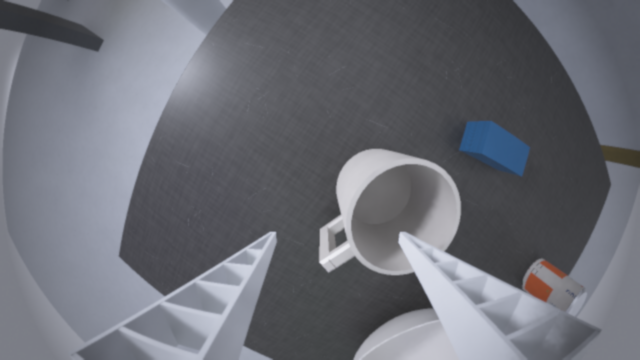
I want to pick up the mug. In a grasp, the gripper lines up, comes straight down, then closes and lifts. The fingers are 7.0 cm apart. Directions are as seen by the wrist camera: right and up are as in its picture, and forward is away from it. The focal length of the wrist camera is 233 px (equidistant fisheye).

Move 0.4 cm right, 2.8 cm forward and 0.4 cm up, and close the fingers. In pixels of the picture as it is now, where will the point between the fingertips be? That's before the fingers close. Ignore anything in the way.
(340, 222)

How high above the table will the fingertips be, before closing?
9.3 cm

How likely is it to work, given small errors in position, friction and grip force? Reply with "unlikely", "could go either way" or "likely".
likely
